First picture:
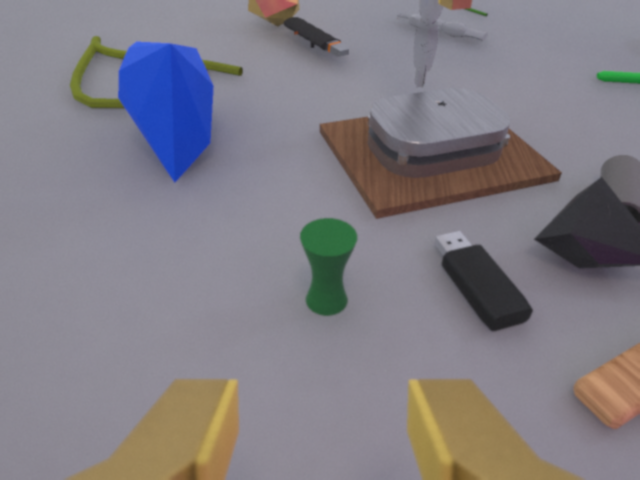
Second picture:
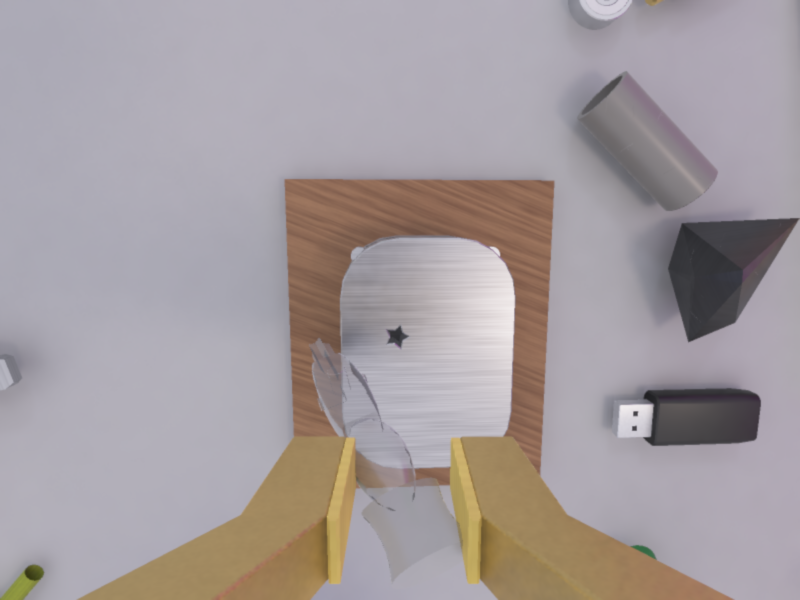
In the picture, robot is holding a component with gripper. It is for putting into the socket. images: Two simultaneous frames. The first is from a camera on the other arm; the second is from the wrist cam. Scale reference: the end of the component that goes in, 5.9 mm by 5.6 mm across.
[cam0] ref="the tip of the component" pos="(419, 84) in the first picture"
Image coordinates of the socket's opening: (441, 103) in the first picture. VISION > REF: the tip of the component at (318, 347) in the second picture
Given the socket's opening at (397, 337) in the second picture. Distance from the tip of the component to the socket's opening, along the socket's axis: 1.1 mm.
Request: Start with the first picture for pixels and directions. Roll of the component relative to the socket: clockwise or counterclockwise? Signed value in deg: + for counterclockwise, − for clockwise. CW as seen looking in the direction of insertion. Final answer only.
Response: +14
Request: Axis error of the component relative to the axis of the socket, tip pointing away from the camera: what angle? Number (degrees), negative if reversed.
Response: +20
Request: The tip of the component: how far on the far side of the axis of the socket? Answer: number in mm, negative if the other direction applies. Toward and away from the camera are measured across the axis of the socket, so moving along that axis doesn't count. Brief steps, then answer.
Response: The first picture: tip at (419, 84), socket at (441, 103)
The second picture: tip at (318, 347), socket at (397, 337)
Let g be the gap along the axis, d the offset away from the first picture's camera, and s the offset to the right in the first picture
s ≈ -13.5 mm
In the first picture it looks 8.4 mm out along the axis: 0.9 g + 0.44 d + 0.01 s = 8.4
In the second picture it looks -2.9 mm out along the axis: 0.24 g - 0.7 d - 0.67 s = -2.9
Solving: g = 1.0 mm, d = 17.4 mm
Answer: +17.4
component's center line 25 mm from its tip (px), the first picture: (424, 49)
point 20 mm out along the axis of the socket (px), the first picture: (448, 67)
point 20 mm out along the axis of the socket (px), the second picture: (402, 356)
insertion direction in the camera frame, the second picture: [-0.07, -0.16, 0.98]
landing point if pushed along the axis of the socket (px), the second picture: (318, 346)
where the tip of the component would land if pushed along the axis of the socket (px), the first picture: (419, 86)
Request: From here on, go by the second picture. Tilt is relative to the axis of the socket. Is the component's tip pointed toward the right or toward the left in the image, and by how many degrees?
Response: Toward the left, 17°
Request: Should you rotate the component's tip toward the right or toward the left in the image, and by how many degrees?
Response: Toward the right, 17°
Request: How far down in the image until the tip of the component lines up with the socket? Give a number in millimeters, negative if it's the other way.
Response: -2.3
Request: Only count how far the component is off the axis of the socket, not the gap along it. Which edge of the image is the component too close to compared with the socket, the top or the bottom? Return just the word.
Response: bottom
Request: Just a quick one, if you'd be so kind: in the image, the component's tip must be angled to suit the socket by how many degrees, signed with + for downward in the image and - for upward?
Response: +10°
